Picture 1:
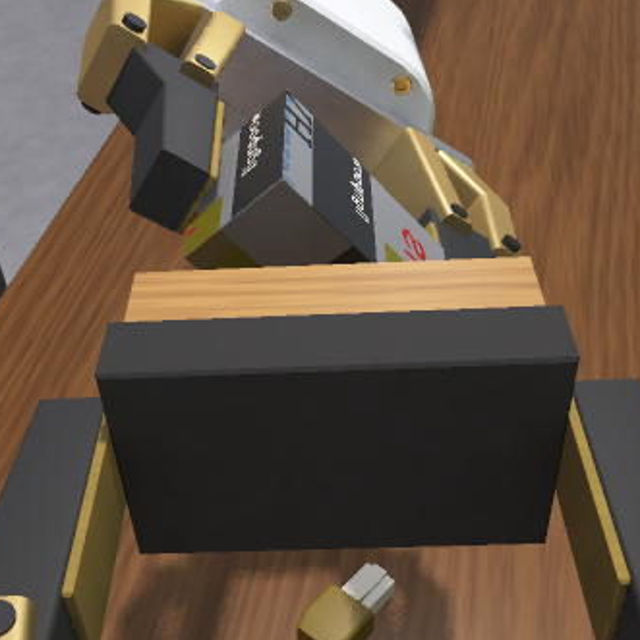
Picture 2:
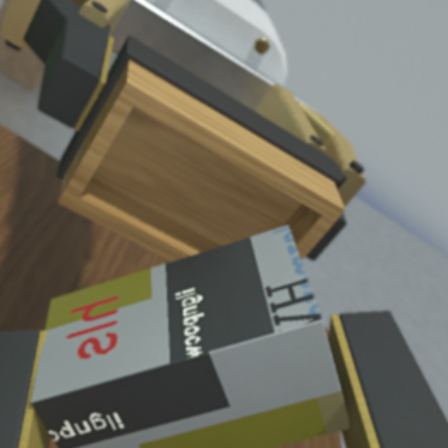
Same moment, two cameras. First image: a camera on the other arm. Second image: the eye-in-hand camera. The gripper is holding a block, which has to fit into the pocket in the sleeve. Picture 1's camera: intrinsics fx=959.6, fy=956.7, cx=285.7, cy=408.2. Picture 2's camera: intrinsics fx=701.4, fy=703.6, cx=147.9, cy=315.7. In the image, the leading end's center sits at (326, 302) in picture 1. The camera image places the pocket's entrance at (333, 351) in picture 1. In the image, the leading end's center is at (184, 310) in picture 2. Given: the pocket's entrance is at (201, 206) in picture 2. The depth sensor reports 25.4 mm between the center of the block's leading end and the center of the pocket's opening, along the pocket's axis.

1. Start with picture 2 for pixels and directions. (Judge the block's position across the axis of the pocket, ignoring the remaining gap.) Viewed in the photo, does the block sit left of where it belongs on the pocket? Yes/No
Yes
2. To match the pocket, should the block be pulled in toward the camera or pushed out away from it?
Pulled in
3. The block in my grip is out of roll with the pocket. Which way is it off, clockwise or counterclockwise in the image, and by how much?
Counterclockwise, by 50.4°.
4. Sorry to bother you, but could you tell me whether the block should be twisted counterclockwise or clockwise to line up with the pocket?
Clockwise
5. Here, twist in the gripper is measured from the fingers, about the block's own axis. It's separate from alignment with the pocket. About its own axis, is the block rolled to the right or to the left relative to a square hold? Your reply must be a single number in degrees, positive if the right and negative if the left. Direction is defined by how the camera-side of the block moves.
-15.4
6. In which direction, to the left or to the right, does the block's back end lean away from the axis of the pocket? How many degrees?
1.5° right
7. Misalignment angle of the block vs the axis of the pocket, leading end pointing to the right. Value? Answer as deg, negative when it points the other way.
-1.5
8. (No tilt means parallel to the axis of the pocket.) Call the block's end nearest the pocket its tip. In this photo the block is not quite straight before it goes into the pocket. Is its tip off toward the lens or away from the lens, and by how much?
Away from the lens, 2.9°
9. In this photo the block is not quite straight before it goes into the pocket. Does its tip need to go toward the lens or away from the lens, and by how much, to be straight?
Toward the lens, 2.9°
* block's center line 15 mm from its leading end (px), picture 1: (325, 251)
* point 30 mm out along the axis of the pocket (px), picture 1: (329, 241)
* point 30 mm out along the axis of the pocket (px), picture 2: (208, 288)
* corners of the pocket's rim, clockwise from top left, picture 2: (133, 106), (322, 215), (258, 290), (79, 197)
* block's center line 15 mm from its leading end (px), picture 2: (188, 359)
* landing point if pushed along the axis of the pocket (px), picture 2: (182, 240)
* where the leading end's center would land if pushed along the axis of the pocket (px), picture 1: (328, 399)
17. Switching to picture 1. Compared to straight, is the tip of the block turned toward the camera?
No
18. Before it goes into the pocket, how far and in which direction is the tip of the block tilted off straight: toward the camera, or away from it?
3.2° away from the camera
